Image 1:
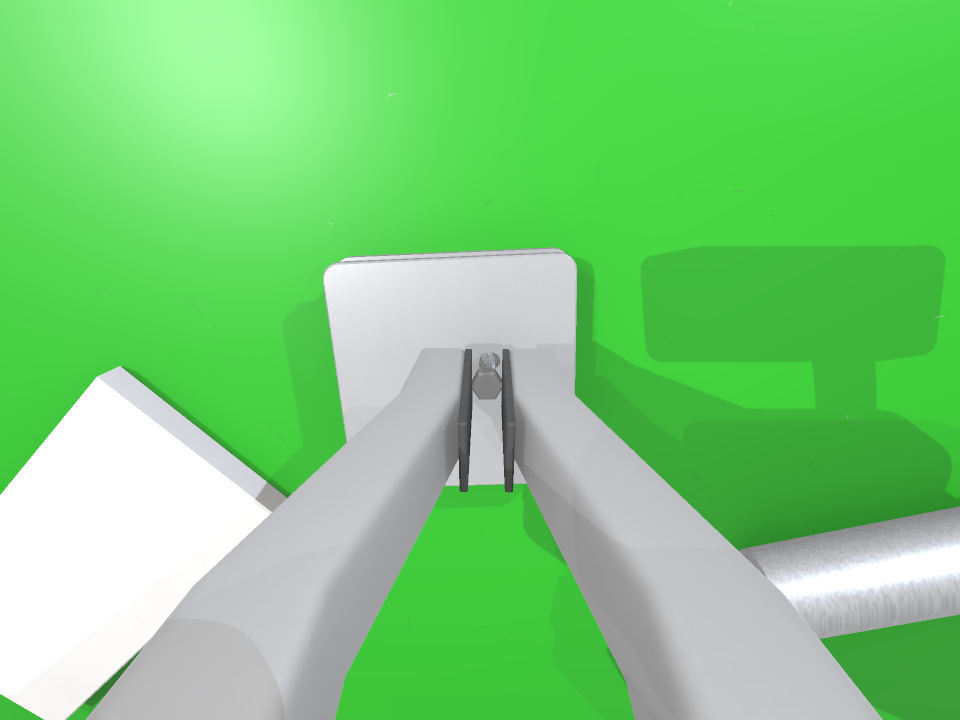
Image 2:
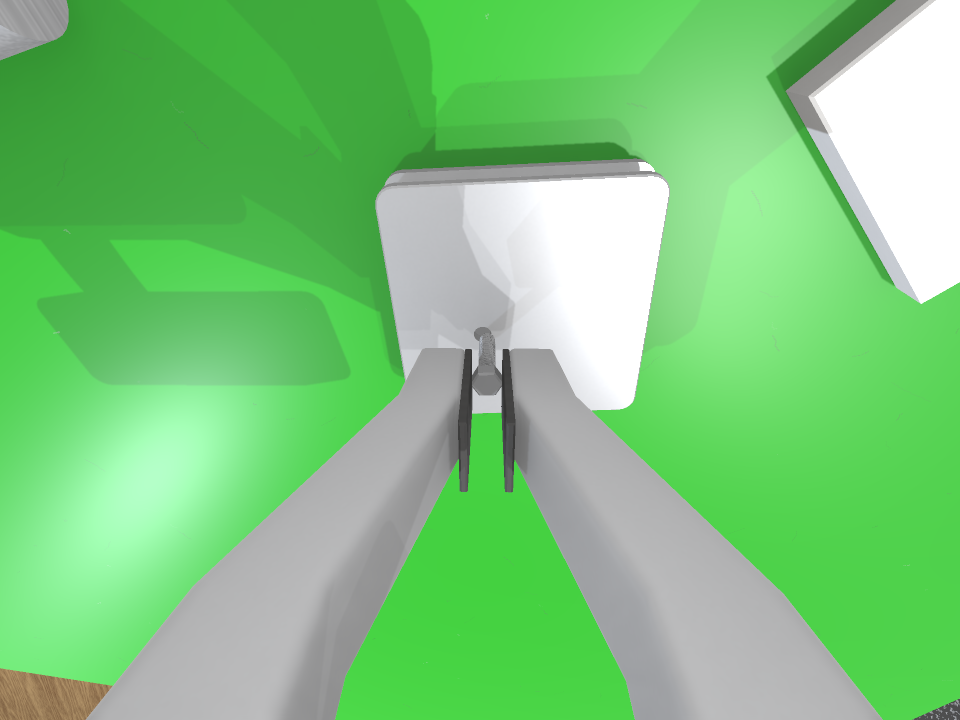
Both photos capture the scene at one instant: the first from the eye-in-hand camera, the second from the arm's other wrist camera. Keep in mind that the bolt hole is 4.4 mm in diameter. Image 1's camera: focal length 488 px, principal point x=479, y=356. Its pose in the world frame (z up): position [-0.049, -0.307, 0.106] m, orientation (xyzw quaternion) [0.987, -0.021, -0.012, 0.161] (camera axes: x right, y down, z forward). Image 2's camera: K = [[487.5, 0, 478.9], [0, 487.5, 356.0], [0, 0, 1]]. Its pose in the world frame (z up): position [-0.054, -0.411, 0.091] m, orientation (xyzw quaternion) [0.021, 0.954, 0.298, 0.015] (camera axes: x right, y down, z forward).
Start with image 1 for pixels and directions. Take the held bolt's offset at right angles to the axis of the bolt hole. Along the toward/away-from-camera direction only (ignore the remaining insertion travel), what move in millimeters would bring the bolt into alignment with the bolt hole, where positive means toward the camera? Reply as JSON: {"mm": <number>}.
{"mm": -1}
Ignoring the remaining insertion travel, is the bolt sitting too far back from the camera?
No.
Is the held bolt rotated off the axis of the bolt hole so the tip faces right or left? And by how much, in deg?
0 deg
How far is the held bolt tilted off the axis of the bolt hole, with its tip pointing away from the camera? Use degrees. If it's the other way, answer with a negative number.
0
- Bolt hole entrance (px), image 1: x=491, y=360
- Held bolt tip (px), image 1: x=487, y=359
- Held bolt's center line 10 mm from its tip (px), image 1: x=487, y=373
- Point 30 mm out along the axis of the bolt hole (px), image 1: x=492, y=410
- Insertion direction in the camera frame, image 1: [0.02, -0.32, 0.95]
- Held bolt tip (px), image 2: x=487, y=339
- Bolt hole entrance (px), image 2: x=482, y=334
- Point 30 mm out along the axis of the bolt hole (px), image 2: x=481, y=415
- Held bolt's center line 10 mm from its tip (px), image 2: x=487, y=363
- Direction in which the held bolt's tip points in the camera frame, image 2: [0.02, -0.57, 0.82]
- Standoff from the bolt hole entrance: 1 mm
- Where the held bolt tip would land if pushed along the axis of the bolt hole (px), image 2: x=487, y=336
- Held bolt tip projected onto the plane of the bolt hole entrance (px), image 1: x=487, y=358
